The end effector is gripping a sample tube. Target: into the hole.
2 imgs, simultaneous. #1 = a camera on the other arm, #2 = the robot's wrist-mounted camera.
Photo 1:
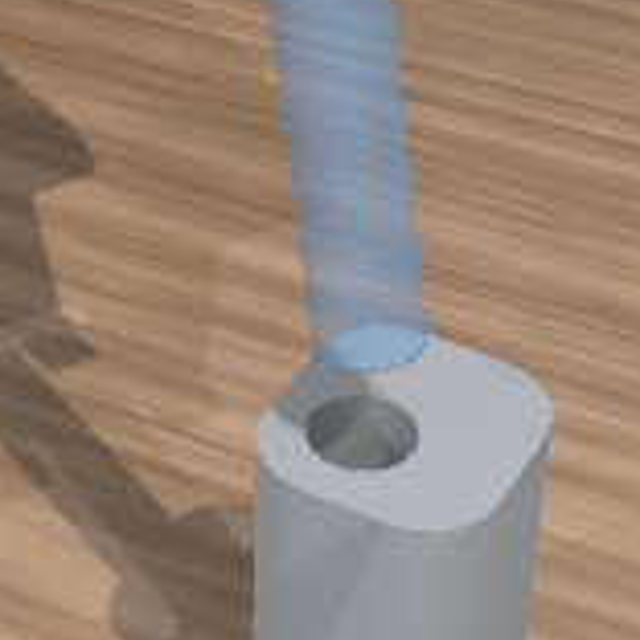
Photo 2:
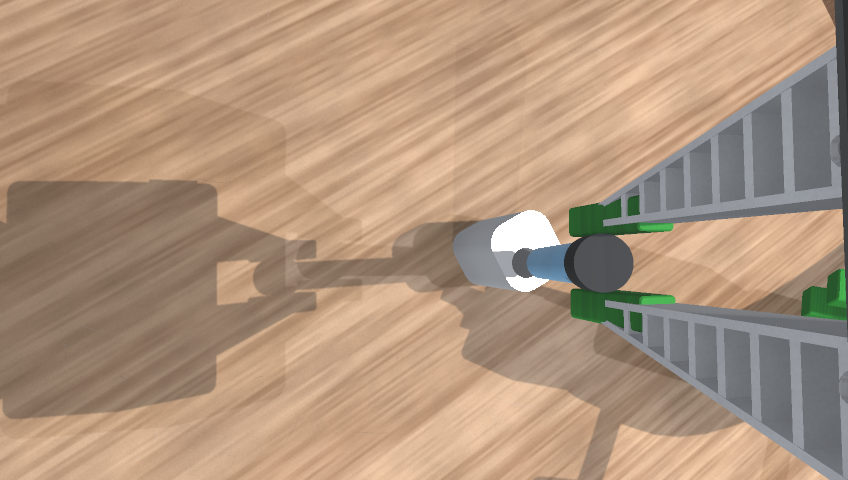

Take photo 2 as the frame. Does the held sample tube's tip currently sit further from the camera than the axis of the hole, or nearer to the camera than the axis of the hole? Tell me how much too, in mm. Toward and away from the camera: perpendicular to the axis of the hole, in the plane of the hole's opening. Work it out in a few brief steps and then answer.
Photo 2: tip at [541, 263], hole at [526, 262]
Photo 1: tip at [370, 351], hole at [362, 432]
Let g be the gap along the axis, d the offset away from photo 2's camera, and s the offset downward in photo 2
s ≈ 0.0 mm
In photo 2 it looks 7.4 mm out along the axis: 0.43 g + 0.9 d = 7.4
In photo 1 it looks 10.7 mm out along the axis: 0.75 g - 0.54 d - 0.39 s = 10.7
Solving: g = 15.0 mm, d = 1.0 mm
So: further, 1.0 mm
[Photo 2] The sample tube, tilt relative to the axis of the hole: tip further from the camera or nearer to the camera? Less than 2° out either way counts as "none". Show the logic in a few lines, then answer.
Tip at [541, 263]
50 mm back along its center line: [569, 263]
If it were straight, that would be at [603, 264]
The difference has a component of 31.5 px nearer to the camera
At about 2.34 px/mm, that's 31.5 / 2.34 = 13.5 mm
Its tail end leans asin(13.5 / 50) = 16° that way, so its tip points further from the camera
So: further
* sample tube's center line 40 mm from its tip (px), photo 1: [336, 65]
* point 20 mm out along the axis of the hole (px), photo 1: [368, 317]
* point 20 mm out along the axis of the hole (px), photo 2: [544, 263]
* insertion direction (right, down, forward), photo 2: [-0.24, 0.04, 0.97]
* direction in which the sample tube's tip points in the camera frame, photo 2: [0.03, 0.05, 1.00]
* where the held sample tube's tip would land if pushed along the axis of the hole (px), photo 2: [527, 262]
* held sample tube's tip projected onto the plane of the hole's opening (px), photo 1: [366, 436]
